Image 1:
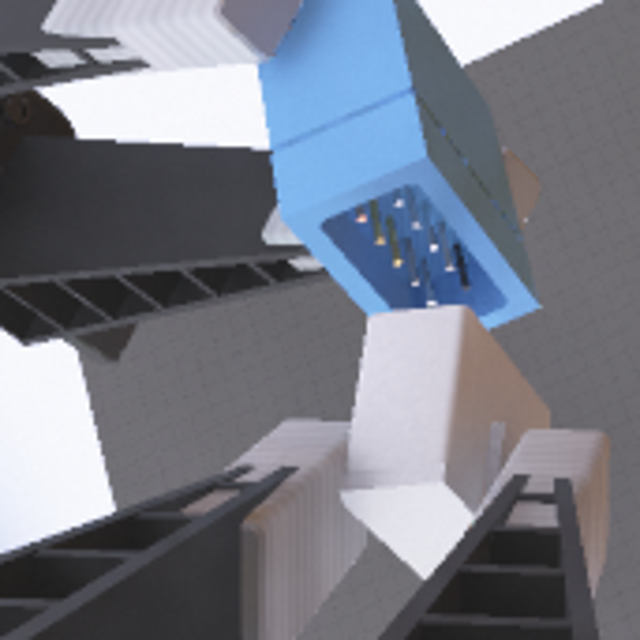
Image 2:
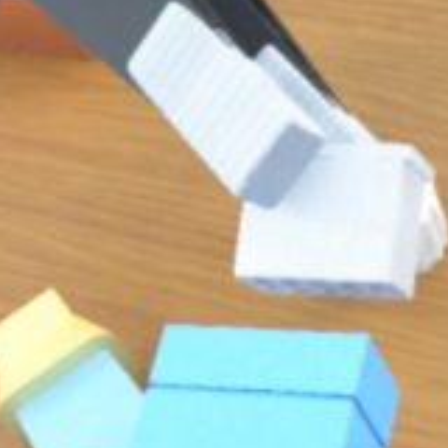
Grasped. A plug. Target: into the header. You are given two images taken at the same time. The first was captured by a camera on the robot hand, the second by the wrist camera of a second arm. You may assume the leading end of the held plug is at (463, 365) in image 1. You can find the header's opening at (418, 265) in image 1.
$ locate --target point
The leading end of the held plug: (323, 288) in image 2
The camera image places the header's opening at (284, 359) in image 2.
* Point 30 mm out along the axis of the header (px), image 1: (467, 501)
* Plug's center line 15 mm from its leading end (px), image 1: (447, 498)
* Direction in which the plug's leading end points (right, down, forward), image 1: [0.03, -0.87, 0.49]
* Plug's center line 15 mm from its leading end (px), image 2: (336, 187)
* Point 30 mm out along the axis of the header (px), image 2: (330, 182)
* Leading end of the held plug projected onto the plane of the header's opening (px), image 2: (303, 366)
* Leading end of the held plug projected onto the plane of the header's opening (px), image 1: (443, 270)
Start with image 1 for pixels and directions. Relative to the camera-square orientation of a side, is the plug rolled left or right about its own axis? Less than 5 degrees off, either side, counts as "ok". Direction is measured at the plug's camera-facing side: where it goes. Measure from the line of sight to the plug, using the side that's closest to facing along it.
Left
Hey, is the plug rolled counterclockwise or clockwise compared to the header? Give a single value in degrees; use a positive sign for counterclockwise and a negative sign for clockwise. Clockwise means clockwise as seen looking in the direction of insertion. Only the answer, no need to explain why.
-2
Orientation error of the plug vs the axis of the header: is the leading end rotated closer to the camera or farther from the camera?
Closer
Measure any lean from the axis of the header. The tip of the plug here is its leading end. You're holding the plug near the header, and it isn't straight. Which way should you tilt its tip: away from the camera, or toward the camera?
away
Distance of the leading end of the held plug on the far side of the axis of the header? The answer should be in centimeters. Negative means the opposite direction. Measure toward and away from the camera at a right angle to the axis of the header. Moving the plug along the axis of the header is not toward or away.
0.15
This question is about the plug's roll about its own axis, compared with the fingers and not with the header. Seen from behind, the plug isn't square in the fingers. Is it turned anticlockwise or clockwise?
anticlockwise
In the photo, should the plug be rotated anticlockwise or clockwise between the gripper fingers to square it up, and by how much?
It should be rotated 16° clockwise between the fingers.
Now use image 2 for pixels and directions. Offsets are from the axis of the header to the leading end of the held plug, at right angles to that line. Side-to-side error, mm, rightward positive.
2.8 mm
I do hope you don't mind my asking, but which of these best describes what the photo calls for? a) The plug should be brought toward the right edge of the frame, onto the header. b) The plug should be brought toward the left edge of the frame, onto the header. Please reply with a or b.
b
